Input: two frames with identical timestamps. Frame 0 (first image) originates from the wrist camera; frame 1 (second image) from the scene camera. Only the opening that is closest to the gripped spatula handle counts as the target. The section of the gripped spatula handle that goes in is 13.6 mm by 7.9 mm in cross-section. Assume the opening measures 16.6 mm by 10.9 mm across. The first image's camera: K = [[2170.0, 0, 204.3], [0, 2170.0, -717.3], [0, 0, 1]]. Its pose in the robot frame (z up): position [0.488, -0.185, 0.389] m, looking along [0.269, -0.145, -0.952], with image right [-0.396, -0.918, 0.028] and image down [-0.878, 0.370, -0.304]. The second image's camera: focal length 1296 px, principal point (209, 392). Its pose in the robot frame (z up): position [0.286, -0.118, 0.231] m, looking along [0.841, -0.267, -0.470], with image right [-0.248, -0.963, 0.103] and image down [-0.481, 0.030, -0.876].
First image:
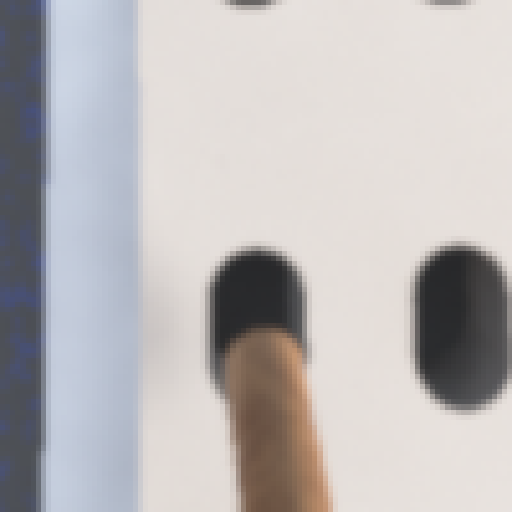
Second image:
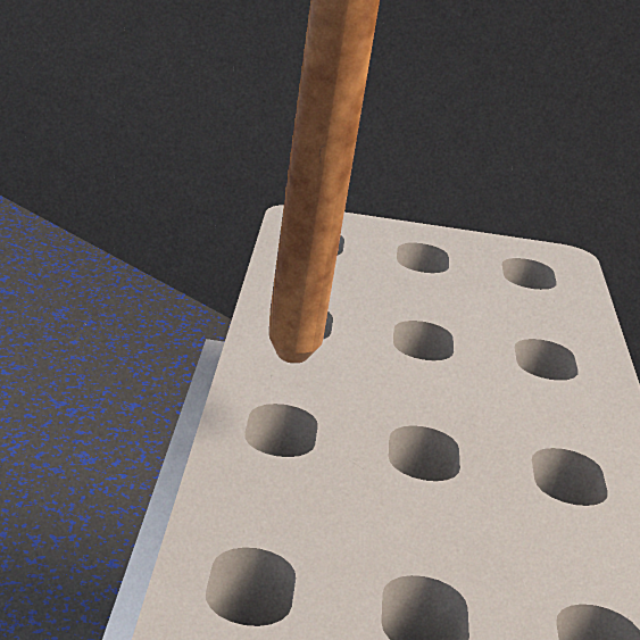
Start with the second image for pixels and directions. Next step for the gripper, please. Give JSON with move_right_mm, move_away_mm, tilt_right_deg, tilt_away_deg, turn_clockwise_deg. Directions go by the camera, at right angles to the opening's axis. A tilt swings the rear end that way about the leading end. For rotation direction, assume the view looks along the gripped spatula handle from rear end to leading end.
{"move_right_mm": 0.2, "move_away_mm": 2.7, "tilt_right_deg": 0, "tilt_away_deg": 11, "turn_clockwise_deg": 5}
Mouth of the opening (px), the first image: (257, 330)
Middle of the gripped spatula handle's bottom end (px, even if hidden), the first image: (265, 384)
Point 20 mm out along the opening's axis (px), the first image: (267, 361)
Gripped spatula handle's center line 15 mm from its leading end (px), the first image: (274, 447)
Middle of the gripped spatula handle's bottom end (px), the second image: (292, 346)
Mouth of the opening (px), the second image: (281, 429)
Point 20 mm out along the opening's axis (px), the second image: (299, 312)
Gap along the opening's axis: 15.7 mm
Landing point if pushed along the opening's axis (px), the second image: (279, 438)
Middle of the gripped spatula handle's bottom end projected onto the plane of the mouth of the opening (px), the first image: (257, 358)
